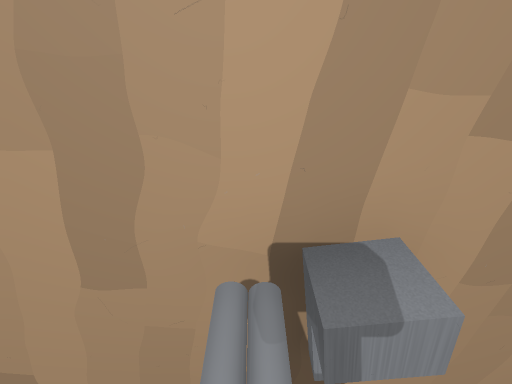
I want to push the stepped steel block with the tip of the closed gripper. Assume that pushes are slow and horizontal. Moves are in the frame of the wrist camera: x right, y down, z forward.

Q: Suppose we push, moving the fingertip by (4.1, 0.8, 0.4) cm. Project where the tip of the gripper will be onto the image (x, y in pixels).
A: (343, 308)

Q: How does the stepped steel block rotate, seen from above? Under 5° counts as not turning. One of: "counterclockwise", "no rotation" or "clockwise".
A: clockwise

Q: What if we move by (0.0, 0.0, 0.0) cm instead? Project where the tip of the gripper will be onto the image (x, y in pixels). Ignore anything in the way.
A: (248, 295)

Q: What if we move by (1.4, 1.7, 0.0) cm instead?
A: (281, 335)

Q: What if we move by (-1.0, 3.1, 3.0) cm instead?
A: (231, 331)
